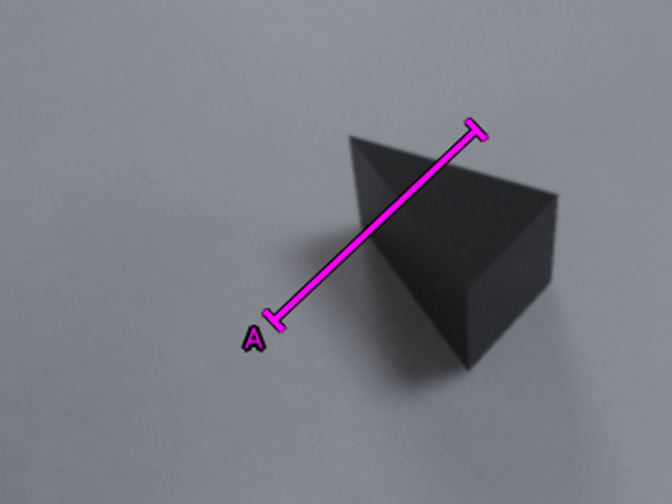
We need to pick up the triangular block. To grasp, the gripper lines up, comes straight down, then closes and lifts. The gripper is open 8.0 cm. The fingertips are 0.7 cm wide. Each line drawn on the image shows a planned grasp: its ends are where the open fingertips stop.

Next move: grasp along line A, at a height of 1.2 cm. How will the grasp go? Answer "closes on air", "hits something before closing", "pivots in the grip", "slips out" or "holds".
holds
